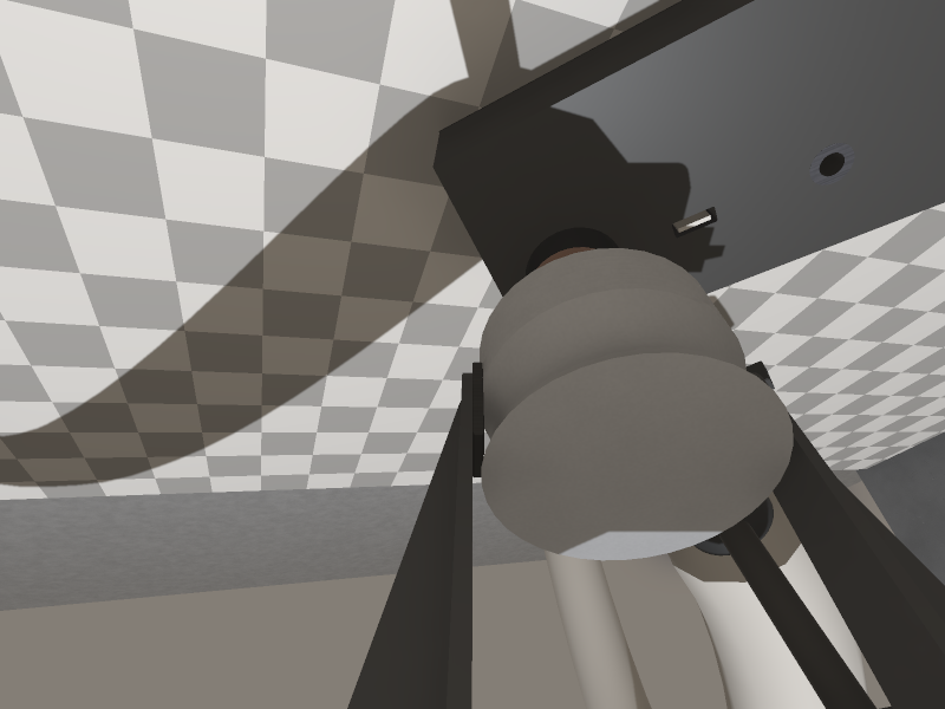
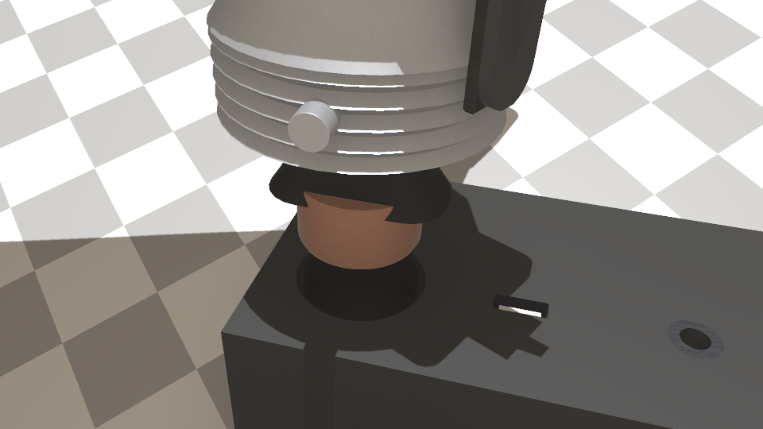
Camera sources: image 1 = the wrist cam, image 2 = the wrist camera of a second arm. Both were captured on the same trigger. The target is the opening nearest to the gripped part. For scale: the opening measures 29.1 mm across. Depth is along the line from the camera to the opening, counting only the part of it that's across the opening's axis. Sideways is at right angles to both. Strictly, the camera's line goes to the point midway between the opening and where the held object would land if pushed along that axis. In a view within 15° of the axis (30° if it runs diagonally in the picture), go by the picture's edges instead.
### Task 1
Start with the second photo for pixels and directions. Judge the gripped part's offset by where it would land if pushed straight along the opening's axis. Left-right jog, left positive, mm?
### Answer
-0.6 mm
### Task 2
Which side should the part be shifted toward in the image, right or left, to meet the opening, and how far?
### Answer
Right, 0.6 mm
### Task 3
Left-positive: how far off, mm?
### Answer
0.6 mm
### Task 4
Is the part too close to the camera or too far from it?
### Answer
Too far
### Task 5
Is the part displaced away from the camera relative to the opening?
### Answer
Yes
